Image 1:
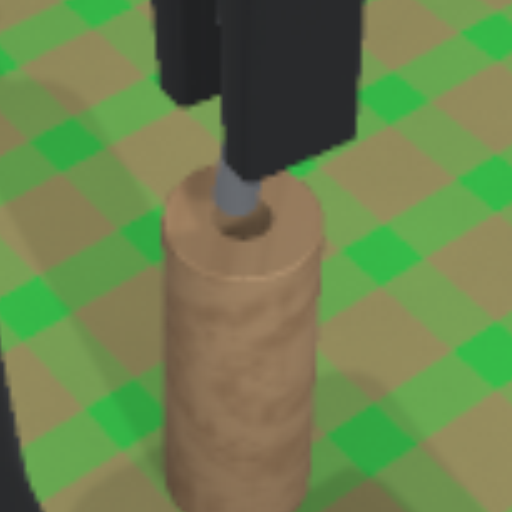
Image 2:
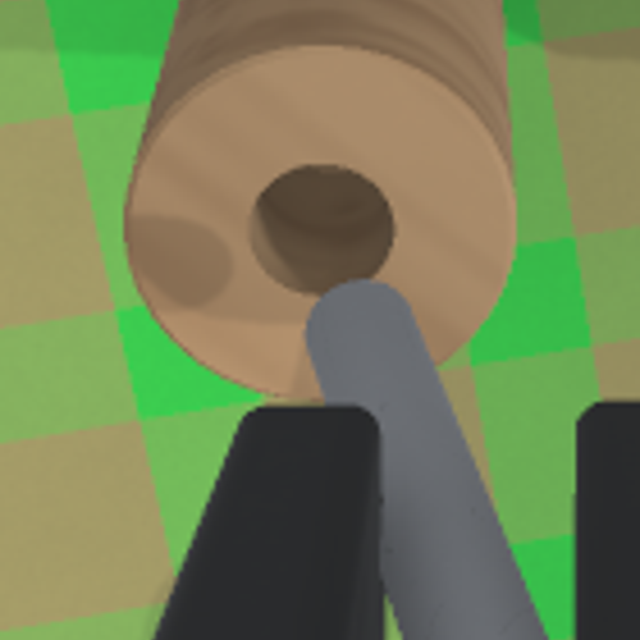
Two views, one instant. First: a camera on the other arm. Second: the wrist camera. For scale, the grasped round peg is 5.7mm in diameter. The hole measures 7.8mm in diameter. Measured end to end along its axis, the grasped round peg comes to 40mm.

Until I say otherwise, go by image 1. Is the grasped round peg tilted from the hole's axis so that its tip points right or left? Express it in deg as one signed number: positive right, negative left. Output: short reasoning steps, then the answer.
Tip at (235, 197)
10 mm back along its center line: (244, 151)
If it were straight, that would be at (236, 140)
The difference has a component of 8.0 px right
At about 8.15 px/mm, that's 8.0 / 8.15 = 1.0 mm
Its rear end leans asin(1.0 / 10) = 6° that way, so its tip points left
So: -6

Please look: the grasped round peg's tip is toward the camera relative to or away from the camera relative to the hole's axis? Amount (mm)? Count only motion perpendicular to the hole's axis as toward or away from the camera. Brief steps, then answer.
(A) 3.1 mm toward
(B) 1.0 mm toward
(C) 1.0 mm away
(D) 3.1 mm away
Image 1: tip at (235, 197), hole at (242, 217)
Image 2: tip at (359, 329), hole at (321, 230)
Let g be the gap along the axis, d the offset away from image 1's camera, and s the offset to the right in image 1
s ≈ -1.0 mm
In image 1 it looks 2.5 mm out along the axis: 0.68 g + 0.73 d = 2.5
In image 2 it looks 2.4 mm across the axis (right is positive): -0.9 d + 0.43 s = 2.4
Solving: g = 7.1 mm, d = -3.1 mm
So: A
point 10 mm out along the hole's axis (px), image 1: (244, 162)
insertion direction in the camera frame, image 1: [0.02, 0.80, 0.61]
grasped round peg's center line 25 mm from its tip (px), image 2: (450, 575)
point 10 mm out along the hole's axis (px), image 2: (313, 311)
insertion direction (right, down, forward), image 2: [-0.13, -0.32, 0.94]
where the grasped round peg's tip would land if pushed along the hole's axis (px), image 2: (363, 272)
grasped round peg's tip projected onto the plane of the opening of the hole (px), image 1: (234, 235)
